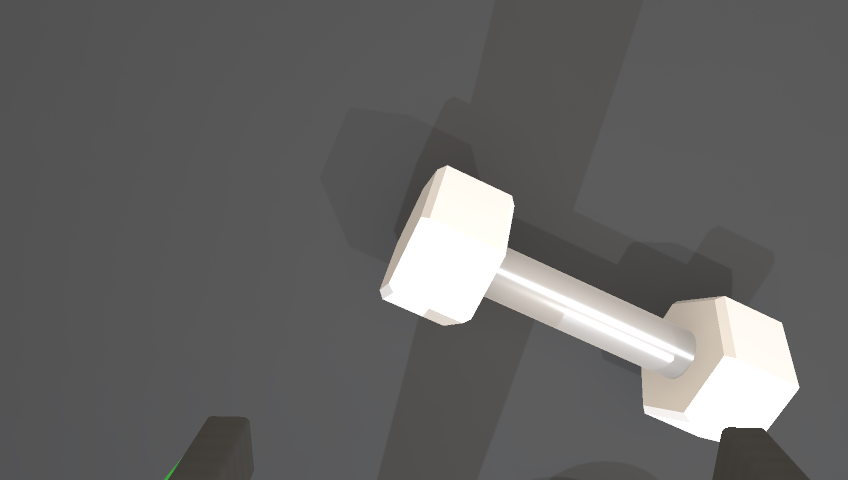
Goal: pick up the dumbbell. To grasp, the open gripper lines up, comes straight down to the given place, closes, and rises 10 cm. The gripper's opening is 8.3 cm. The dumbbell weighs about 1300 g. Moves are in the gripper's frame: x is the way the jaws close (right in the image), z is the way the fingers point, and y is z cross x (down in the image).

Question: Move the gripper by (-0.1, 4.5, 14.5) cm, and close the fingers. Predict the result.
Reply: A finger hits the dumbbell on the way in.
